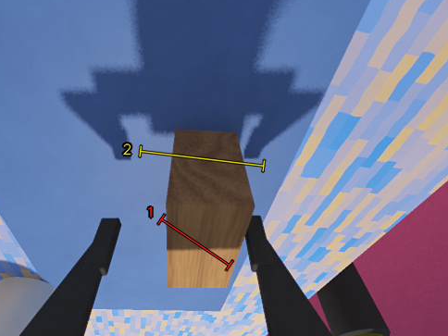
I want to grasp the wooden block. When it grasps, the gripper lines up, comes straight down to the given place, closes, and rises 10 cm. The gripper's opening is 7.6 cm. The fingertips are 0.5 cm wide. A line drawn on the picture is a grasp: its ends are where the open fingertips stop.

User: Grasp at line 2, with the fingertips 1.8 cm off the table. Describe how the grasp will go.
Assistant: It's held firmly, and lifts cleanly.
